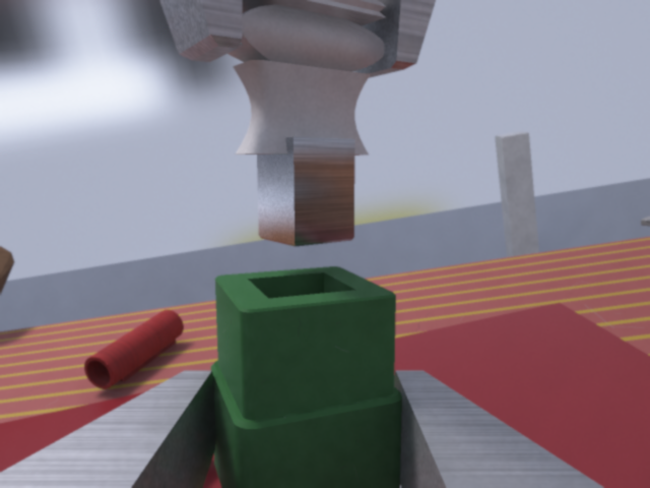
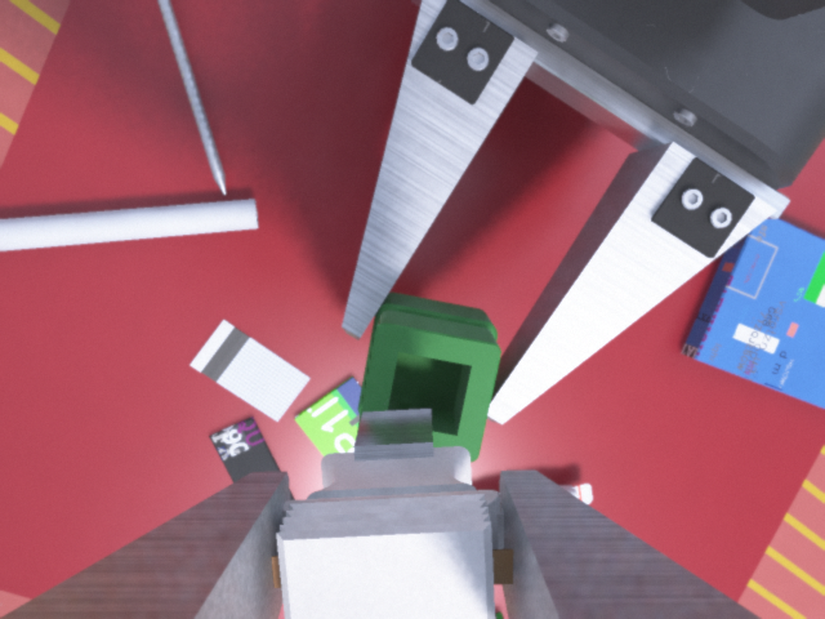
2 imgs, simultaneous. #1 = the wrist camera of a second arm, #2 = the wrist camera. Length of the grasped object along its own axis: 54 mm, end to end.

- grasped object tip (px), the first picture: x=305, y=239
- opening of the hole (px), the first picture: x=299, y=284
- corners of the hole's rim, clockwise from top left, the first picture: x=247, y=278, x=324, y=272, x=356, y=289, x=268, y=298
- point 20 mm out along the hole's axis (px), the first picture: x=298, y=178
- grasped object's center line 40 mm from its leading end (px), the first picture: x=304, y=38
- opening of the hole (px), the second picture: x=428, y=394
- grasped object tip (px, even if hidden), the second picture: x=399, y=441
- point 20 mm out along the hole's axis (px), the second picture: x=429, y=424
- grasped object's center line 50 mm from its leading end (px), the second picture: x=388, y=572
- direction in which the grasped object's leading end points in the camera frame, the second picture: [0.01, -0.16, 0.99]
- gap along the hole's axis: 7.1 mm
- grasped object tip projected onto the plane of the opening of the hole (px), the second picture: x=400, y=430
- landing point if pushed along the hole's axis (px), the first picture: x=306, y=272
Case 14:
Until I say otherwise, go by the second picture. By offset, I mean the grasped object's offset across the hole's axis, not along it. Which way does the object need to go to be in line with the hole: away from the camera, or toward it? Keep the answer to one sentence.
It needs to go toward the camera.
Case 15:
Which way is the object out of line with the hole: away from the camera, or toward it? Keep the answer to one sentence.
It is out of line away from the camera.
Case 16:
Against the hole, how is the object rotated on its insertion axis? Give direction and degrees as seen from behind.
Anticlockwise 14°
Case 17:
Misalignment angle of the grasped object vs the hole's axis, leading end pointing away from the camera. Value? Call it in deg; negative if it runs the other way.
0
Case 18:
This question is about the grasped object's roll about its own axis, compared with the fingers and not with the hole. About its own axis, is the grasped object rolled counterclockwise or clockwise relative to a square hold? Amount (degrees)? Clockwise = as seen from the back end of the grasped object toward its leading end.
counterclockwise, 3°
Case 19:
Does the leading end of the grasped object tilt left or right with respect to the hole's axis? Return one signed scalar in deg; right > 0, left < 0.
0
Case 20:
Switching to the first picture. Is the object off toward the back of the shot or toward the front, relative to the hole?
Toward the back
